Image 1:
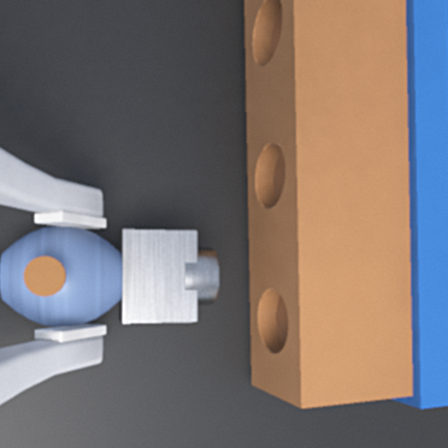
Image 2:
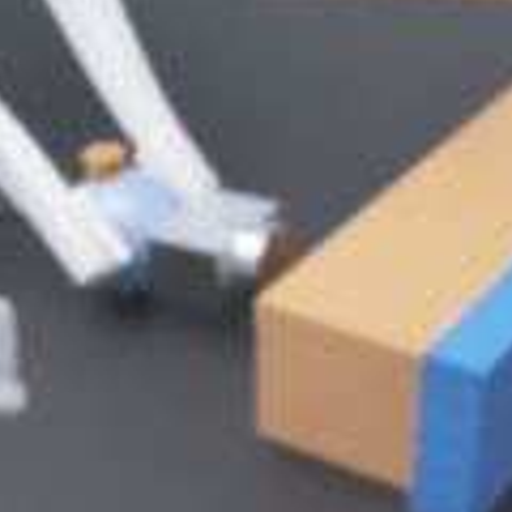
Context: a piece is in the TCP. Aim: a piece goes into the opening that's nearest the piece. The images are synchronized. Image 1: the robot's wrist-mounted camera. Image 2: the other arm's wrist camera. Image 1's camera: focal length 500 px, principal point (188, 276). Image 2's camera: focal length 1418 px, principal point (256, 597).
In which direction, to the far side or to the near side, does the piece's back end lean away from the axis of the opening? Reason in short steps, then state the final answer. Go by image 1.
If it were straight, the piece would be seen about 69° from end-on
It's seen about 75° from end-on
Its back end leans 75 - 69 = 6° to the far side, so its tip points to the near side
Final answer: Far side
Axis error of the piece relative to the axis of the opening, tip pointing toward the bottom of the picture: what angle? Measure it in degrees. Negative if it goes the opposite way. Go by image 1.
1
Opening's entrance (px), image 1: (272, 321)
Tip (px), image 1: (211, 276)
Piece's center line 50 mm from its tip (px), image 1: (16, 276)
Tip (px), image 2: (276, 264)
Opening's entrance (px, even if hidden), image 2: (316, 318)
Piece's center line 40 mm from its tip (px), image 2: (124, 229)
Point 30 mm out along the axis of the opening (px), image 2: (190, 275)
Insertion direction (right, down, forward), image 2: [0.83, 0.37, -0.41]
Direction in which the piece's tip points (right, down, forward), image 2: [0.82, 0.30, -0.49]
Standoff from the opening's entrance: 17.7 mm
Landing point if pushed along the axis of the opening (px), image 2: (351, 288)
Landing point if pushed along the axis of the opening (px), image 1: (271, 275)
